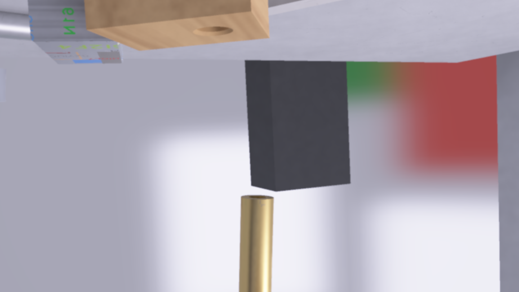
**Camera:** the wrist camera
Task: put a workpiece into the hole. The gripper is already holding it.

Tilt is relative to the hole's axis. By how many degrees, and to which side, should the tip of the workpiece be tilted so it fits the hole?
4° to the left
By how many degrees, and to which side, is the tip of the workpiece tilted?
4° to the right
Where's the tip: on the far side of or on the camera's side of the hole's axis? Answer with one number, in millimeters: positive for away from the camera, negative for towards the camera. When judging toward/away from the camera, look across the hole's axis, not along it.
-7.0
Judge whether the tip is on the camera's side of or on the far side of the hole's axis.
camera's side
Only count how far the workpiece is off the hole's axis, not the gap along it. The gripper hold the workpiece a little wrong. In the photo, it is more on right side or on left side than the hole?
Right side
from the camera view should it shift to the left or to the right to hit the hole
to the left
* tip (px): (257, 197)
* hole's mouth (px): (213, 31)
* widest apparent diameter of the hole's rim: 33 px
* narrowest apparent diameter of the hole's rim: 8 px
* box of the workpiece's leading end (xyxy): [240, 194, 274, 199]
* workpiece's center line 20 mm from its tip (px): (255, 274)
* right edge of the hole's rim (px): (229, 30)
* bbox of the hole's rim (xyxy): [196, 27, 229, 35]
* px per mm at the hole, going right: 3.8
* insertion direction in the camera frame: [-0.05, -1.00, -0.06]
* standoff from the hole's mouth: 43.6 mm
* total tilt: 4°
